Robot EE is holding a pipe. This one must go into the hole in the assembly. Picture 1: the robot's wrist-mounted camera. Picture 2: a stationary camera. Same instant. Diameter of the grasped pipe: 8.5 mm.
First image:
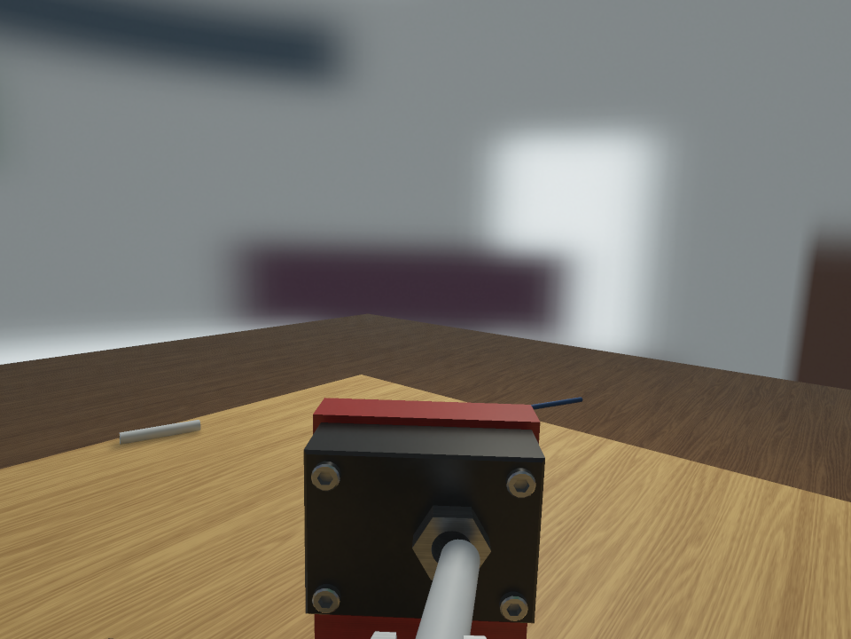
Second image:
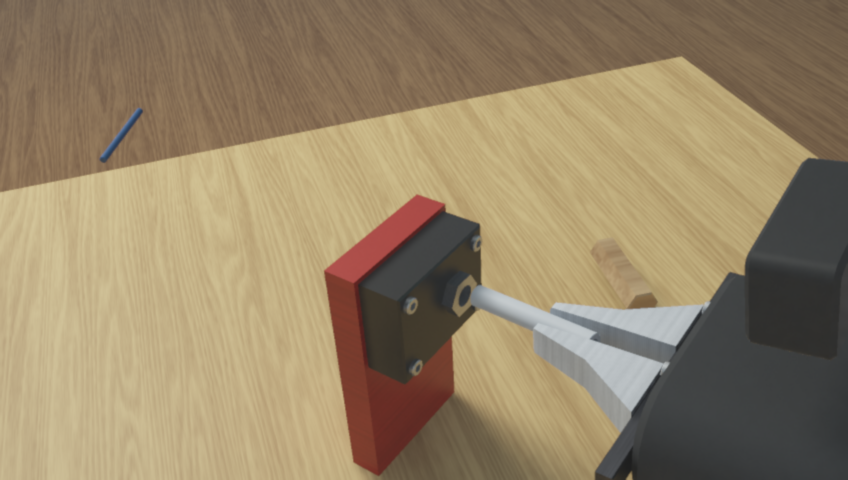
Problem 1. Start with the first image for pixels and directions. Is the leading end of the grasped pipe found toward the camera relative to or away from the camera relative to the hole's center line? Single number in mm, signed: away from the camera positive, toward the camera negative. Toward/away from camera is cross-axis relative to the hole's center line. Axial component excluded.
-0.9
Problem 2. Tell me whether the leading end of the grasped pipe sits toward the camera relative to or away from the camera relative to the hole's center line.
Toward
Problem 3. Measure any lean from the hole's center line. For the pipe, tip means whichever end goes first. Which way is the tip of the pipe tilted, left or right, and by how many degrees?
Right, 8 degrees
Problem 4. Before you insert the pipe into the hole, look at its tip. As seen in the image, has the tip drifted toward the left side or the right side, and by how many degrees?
The right side, 8 degrees
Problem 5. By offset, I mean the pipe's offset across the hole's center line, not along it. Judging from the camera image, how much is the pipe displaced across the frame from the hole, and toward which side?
1.8 mm toward the right
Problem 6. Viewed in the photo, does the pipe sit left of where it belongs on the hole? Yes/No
No
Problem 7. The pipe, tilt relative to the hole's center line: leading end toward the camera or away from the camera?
Away
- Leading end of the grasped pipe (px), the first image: [460, 559]
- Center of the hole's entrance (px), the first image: [451, 549]
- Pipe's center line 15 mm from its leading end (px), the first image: [451, 598]
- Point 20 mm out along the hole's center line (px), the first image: [454, 614]
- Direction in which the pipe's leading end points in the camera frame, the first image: [0.17, -0.03, 0.98]
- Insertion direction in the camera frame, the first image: [0.02, -0.16, 0.99]
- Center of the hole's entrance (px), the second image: [464, 295]
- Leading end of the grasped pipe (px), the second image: [477, 295]
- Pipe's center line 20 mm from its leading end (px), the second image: [517, 312]
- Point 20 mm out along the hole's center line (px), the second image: [509, 313]
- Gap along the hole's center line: 4.9 mm
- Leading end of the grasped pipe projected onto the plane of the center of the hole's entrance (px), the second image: [467, 291]
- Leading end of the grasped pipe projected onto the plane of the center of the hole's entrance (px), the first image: [459, 545]
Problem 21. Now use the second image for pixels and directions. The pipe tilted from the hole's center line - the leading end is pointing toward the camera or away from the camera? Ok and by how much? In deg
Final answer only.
11° away
